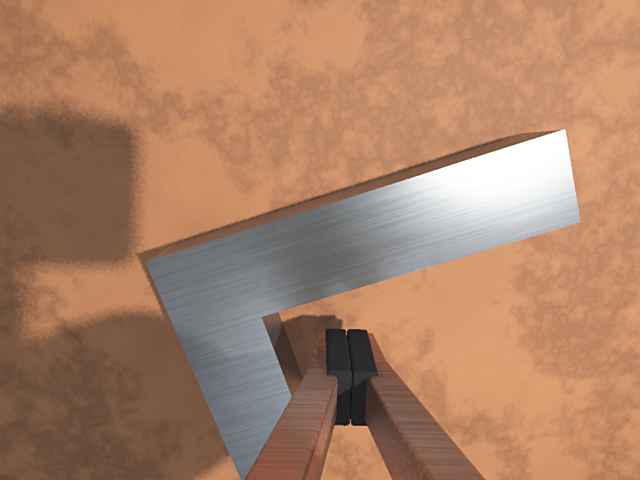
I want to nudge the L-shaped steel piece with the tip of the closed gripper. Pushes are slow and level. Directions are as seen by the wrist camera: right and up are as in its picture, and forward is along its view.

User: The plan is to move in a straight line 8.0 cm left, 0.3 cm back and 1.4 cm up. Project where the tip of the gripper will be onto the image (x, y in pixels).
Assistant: (116, 314)

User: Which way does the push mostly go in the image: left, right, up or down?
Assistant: left

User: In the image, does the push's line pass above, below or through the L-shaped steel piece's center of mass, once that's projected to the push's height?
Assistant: Below it

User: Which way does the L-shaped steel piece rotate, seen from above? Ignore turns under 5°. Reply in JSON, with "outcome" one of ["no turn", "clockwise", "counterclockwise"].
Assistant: {"outcome": "clockwise"}

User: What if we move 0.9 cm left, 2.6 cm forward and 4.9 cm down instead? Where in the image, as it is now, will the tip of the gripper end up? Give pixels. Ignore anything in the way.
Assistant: (320, 449)

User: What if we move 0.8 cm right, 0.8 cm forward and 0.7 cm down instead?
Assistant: (366, 364)
